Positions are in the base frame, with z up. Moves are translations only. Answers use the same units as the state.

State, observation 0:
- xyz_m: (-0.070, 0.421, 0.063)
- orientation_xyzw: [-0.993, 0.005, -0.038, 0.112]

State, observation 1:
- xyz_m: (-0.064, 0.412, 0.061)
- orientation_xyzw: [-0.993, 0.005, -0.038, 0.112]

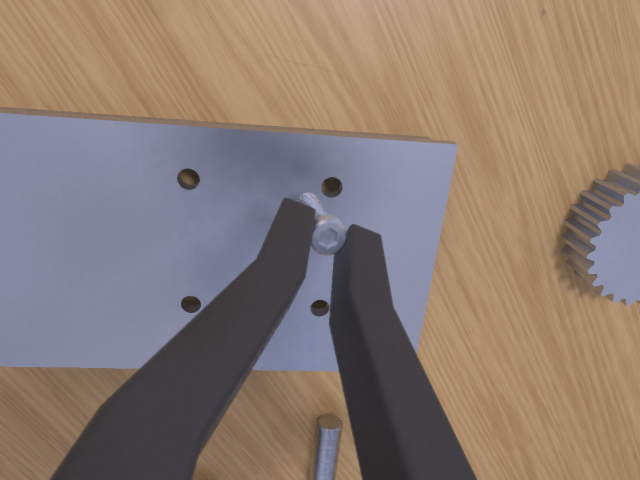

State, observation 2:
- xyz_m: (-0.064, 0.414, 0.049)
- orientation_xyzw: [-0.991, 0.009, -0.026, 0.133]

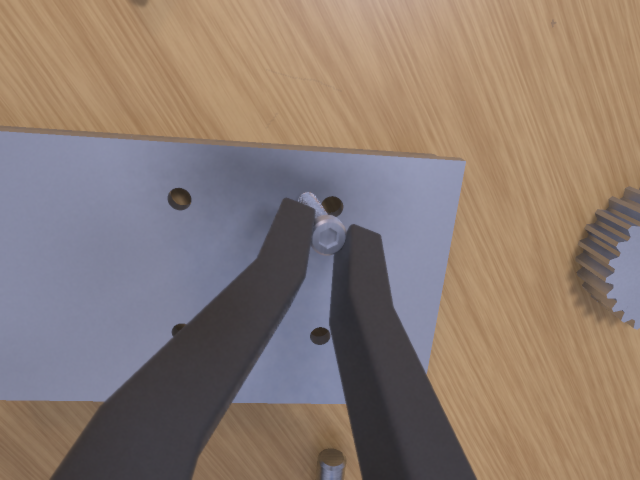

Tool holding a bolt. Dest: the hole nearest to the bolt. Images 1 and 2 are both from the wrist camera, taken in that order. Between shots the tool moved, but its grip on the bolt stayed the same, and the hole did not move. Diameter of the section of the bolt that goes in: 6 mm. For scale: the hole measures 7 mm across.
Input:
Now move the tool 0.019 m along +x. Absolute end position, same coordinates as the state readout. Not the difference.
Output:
(-0.045, 0.414, 0.049)
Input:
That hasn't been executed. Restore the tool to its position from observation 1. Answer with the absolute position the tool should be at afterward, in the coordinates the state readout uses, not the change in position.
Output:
(-0.064, 0.412, 0.061)
